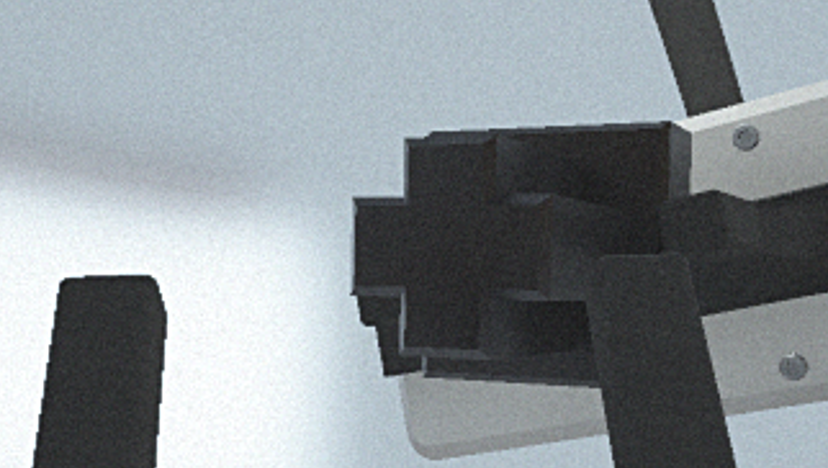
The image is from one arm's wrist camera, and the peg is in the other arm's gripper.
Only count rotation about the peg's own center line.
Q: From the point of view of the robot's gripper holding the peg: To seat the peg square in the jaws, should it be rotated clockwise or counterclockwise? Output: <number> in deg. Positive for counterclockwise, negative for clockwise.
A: -13
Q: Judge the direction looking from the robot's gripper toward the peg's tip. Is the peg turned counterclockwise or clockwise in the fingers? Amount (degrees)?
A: counterclockwise, 13 degrees
